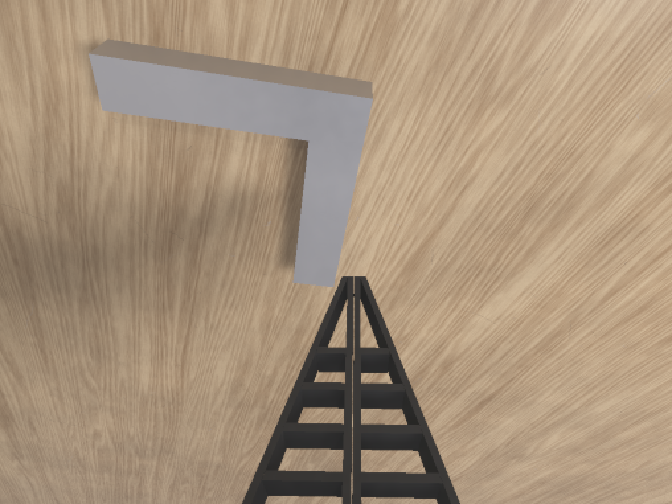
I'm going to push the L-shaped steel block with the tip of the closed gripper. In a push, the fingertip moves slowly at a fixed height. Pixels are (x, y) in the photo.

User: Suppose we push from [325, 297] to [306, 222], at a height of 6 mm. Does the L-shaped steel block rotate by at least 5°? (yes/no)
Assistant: no
